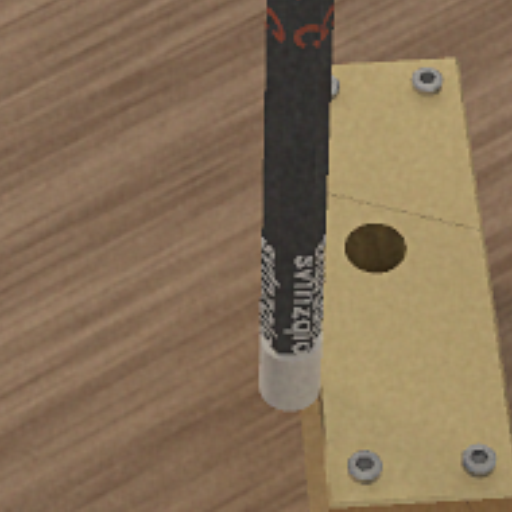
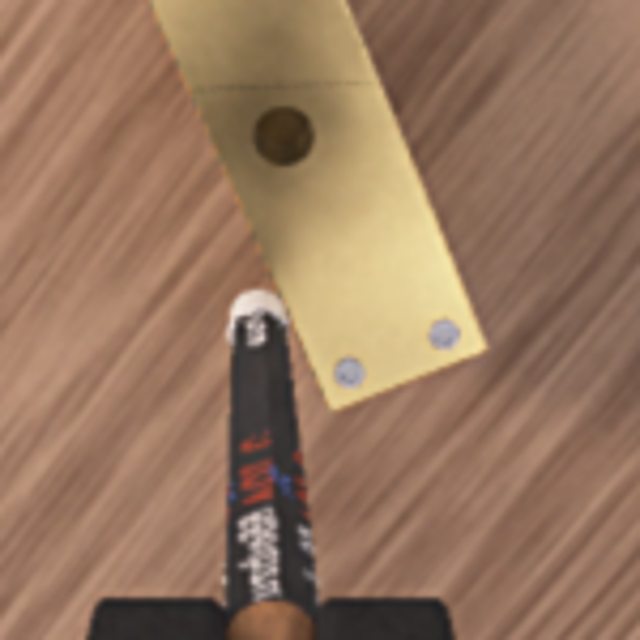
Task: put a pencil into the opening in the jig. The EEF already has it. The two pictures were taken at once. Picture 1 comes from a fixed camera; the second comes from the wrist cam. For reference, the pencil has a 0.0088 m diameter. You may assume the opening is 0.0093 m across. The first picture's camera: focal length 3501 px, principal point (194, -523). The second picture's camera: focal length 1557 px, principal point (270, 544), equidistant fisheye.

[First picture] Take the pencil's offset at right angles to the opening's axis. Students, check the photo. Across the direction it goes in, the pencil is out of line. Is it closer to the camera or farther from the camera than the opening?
Closer

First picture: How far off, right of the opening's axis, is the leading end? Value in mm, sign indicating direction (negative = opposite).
-12

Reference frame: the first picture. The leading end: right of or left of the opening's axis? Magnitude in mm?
12 mm left

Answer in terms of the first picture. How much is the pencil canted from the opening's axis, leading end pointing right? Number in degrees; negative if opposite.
-1.2

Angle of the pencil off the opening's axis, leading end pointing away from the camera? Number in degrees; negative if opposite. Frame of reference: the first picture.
-1.3

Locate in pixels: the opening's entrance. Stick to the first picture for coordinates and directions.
(375, 248)

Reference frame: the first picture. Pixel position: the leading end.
(289, 389)

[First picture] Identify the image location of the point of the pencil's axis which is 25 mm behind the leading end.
(292, 278)

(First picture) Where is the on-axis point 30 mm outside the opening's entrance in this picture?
(377, 117)

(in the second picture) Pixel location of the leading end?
(258, 316)

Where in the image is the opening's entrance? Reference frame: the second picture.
(284, 136)

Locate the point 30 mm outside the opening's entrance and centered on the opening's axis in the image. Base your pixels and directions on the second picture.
(286, 165)

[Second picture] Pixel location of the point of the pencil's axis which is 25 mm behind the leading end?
(259, 355)

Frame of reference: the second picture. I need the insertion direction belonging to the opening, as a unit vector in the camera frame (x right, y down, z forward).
[0.00, -0.38, 0.92]

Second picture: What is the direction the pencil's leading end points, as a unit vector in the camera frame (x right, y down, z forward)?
[-0.02, -0.36, 0.93]

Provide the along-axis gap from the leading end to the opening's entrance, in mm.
0

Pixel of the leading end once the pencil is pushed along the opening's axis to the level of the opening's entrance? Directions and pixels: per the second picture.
(258, 316)

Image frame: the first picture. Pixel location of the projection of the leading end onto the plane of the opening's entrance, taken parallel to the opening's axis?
(289, 390)
